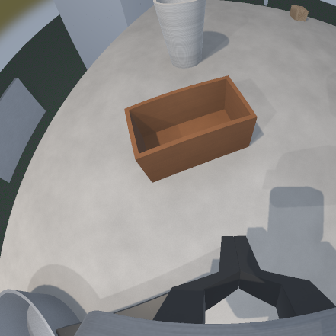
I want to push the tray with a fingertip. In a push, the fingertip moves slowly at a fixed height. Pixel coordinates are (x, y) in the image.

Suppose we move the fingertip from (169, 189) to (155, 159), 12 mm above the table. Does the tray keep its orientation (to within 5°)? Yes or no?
No
